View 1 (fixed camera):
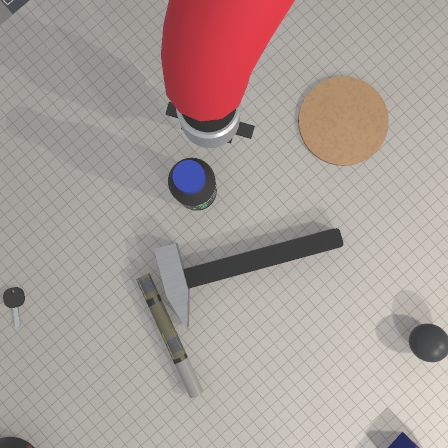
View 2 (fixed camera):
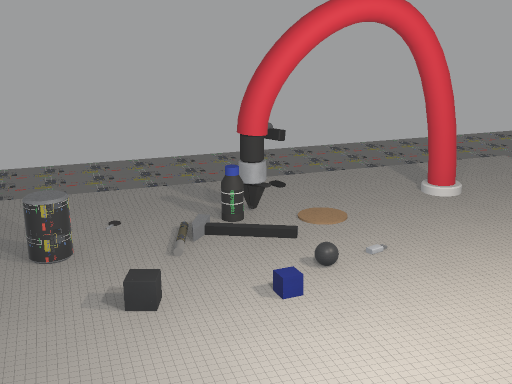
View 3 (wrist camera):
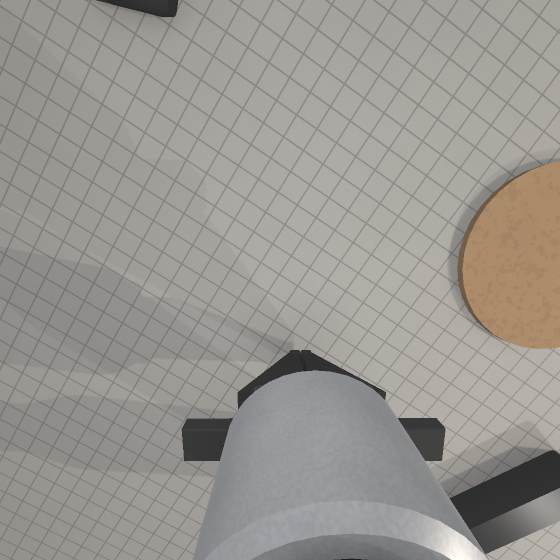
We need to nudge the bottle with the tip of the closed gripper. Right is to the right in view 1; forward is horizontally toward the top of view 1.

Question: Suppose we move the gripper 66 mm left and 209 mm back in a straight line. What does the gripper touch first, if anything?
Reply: The bottle
